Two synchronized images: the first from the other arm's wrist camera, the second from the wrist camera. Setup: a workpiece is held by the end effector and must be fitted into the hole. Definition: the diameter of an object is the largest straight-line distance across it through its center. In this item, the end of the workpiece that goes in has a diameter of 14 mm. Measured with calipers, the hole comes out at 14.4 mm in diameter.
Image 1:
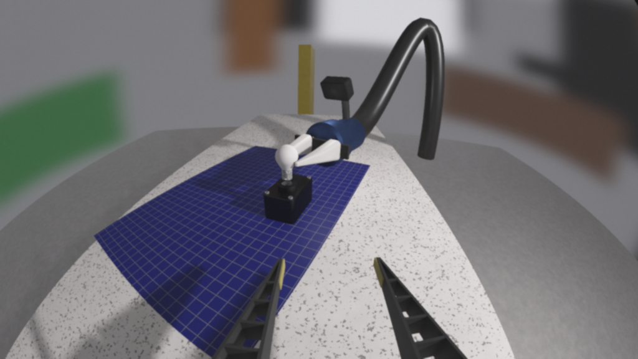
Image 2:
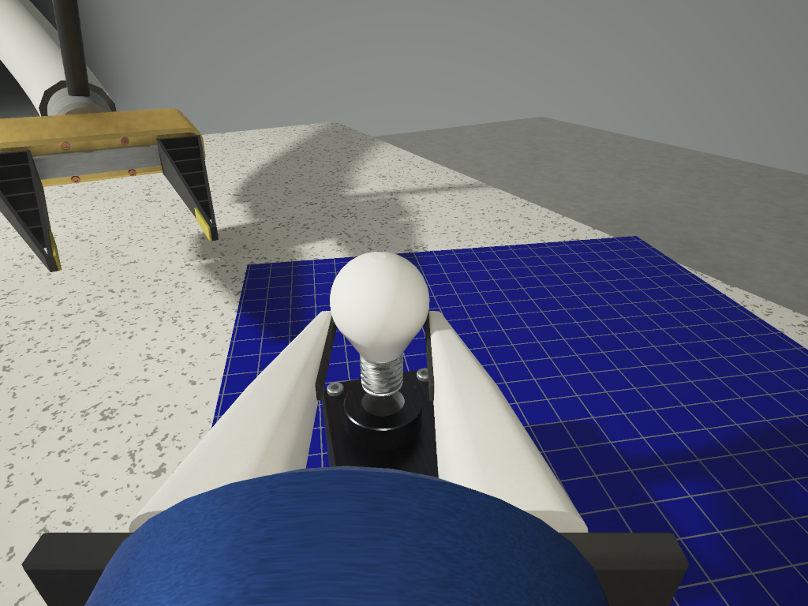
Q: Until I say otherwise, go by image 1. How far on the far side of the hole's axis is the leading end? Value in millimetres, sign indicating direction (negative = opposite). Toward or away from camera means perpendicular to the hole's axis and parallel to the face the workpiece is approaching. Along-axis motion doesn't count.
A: 0
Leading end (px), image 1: [287, 178]
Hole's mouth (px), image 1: [287, 183]
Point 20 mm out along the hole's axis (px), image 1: [286, 169]
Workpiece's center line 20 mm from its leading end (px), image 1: [286, 164]
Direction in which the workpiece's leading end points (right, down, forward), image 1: [-0.02, 0.89, 0.46]
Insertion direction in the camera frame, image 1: [-0.02, 0.89, 0.46]
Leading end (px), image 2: [382, 383]
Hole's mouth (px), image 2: [383, 401]
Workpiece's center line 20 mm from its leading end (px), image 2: [380, 333]
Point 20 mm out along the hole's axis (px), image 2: [381, 352]
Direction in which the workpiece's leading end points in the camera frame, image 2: [0.00, 0.86, 0.50]
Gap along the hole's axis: 8 mm
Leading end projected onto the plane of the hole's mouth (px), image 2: [382, 401]
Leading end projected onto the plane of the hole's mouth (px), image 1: [287, 183]
